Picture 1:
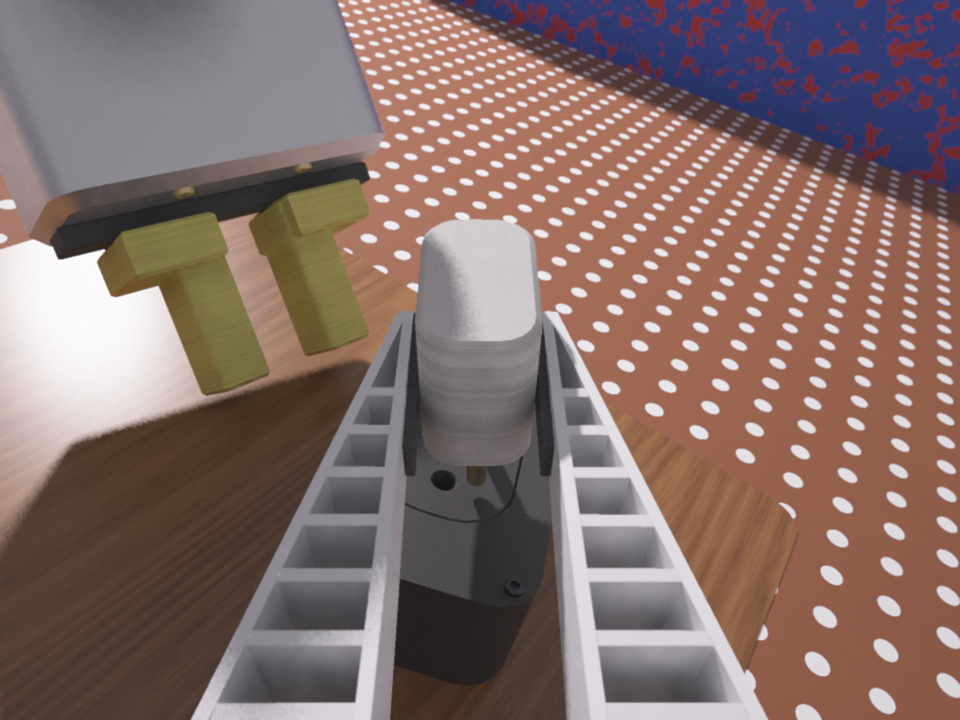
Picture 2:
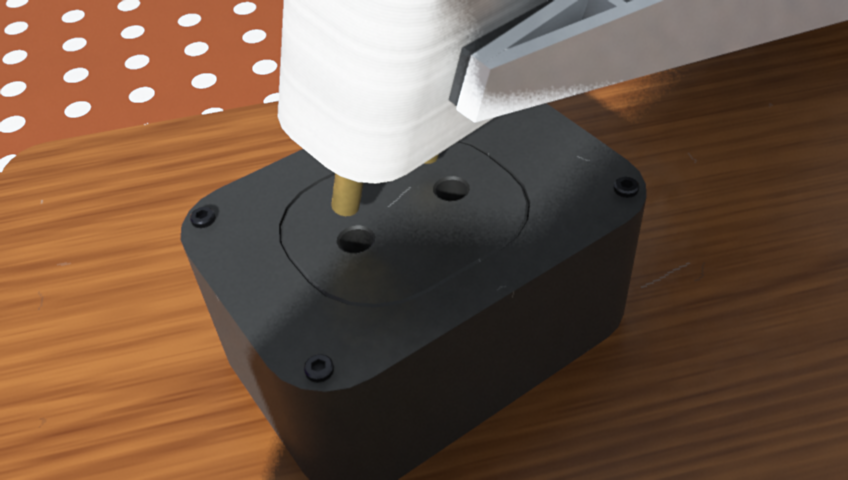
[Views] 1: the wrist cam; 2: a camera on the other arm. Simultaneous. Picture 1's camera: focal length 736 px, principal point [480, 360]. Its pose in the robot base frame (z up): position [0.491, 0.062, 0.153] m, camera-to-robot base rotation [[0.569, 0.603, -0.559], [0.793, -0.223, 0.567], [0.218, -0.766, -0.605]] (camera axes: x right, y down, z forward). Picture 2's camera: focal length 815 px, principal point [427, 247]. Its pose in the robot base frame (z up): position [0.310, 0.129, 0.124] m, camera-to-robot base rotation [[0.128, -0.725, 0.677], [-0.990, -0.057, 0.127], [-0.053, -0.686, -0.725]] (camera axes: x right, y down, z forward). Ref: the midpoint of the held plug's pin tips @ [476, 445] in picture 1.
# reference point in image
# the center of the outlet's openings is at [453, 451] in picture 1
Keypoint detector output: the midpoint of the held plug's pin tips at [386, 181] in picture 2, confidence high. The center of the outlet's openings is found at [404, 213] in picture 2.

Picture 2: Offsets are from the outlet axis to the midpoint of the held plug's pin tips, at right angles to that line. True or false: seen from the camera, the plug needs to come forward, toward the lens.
True
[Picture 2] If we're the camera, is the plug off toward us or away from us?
away from us
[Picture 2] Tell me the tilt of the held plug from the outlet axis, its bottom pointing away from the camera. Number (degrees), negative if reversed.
4
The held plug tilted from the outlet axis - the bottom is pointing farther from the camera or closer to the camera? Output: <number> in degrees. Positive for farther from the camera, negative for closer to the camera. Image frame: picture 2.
4
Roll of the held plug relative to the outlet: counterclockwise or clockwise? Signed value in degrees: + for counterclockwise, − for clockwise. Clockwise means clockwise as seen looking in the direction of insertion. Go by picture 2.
12
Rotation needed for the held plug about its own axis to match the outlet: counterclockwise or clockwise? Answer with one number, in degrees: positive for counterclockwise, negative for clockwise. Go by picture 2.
-12
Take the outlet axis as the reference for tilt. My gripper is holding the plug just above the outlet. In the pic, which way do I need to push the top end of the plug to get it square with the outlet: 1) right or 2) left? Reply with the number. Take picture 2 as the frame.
2
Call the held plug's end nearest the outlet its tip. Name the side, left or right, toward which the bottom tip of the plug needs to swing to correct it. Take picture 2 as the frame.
right
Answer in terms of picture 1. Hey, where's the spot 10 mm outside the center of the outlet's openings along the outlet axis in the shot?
[462, 421]
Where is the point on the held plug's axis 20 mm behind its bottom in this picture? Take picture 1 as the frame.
[477, 386]
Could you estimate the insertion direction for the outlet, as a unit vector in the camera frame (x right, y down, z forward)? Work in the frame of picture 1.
[-0.22, 0.77, 0.60]
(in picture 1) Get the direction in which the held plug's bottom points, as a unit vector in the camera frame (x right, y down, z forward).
[-0.01, 0.71, 0.71]
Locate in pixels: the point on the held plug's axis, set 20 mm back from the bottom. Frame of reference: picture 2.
[406, 85]
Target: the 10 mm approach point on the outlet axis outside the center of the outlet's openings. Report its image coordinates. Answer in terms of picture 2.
[400, 167]
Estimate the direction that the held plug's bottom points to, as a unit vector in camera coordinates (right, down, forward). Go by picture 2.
[-0.18, 0.64, 0.75]
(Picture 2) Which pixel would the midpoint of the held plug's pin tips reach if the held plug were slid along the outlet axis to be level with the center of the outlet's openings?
[388, 198]
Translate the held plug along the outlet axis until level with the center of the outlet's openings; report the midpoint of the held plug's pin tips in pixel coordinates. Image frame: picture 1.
[472, 457]
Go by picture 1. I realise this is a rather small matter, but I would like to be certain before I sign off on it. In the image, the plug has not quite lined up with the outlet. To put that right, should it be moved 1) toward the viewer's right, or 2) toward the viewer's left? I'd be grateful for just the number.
2
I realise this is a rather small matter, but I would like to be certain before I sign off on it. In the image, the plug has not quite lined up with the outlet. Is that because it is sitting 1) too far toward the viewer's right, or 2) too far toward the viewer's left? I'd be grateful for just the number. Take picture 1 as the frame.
1
